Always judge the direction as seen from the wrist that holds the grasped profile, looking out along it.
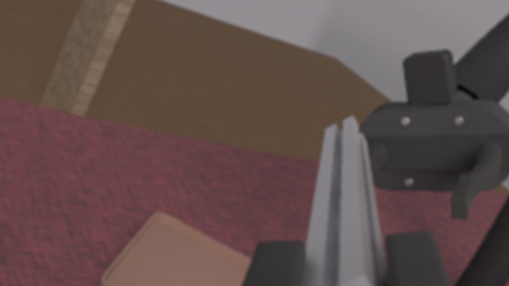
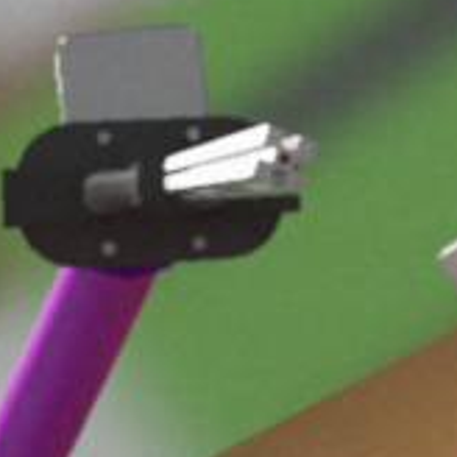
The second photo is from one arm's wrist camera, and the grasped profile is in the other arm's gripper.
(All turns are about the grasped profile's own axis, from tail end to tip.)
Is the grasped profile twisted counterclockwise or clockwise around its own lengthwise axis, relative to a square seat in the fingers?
counterclockwise
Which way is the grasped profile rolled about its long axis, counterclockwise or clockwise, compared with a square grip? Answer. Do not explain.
counterclockwise
